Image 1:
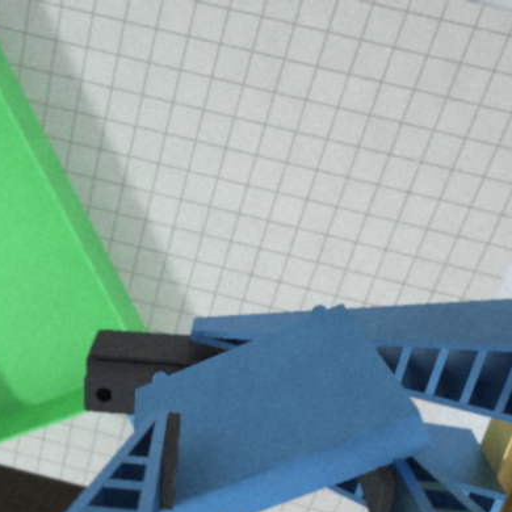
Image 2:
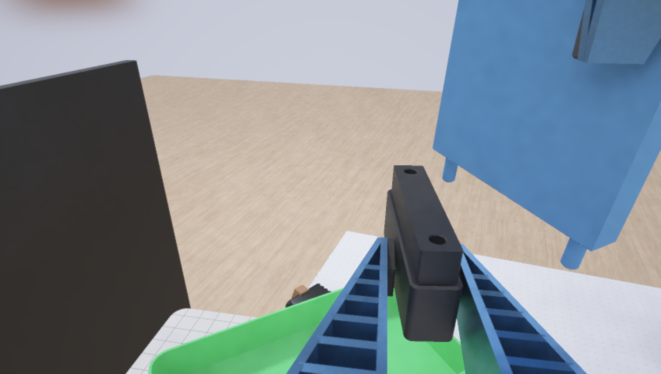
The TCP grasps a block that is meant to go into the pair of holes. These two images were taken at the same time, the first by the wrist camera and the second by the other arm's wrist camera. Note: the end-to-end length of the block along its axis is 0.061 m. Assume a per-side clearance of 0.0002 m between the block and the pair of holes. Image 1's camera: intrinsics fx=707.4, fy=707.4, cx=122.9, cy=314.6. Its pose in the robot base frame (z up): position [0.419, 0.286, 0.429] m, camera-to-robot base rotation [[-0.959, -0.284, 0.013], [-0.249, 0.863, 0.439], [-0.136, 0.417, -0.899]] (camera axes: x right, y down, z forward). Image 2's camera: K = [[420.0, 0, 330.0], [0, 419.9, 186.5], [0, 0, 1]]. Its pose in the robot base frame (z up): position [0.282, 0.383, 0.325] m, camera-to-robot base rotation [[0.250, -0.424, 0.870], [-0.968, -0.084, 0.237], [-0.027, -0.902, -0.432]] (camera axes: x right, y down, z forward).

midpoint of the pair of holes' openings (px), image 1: (183, 401)
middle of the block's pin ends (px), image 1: (238, 345)
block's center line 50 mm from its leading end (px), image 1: (267, 452)
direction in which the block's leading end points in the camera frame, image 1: [0.04, -0.37, 0.93]
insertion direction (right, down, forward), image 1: [0.13, -0.38, 0.92]
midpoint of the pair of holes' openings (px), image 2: (422, 200)
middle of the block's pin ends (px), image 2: (499, 216)
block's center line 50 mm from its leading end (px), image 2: (556, 25)
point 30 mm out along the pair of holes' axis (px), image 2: (434, 103)
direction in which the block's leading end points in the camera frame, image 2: [-0.03, 0.85, 0.52]
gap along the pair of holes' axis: 2.2 mm
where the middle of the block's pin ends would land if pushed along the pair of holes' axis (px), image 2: (498, 223)
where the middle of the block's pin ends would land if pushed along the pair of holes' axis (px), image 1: (237, 341)
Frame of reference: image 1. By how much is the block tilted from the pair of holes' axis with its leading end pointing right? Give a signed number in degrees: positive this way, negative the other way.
-5
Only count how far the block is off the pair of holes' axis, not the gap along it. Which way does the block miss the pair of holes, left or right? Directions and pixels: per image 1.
right
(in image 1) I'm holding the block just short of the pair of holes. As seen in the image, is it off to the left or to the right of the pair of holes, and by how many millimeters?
To the right, 13.8 mm
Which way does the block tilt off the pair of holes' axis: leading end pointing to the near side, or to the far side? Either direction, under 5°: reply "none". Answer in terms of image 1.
none
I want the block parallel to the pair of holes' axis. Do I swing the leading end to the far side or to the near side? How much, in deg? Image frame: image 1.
near side, 1°
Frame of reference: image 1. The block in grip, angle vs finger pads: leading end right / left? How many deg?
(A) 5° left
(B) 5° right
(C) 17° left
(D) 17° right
A
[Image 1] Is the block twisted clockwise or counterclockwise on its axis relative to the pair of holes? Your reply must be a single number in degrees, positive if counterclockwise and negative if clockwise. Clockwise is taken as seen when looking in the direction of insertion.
27
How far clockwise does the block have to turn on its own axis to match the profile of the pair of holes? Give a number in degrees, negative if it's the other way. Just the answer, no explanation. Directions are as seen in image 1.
27
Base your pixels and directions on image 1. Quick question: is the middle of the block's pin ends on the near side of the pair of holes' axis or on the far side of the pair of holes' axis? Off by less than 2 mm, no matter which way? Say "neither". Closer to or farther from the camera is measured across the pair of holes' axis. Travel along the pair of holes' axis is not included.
near side
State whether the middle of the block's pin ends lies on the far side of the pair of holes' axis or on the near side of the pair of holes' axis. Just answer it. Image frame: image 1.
near side
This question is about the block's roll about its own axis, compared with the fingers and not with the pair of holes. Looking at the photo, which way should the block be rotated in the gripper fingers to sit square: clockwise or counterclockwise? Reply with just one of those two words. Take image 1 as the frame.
clockwise
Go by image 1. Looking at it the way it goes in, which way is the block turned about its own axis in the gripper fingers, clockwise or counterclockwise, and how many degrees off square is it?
27° counterclockwise
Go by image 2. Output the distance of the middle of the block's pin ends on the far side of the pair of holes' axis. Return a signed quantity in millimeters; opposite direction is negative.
-6.3
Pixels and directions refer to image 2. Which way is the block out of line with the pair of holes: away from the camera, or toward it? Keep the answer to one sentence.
It is out of line toward the camera.
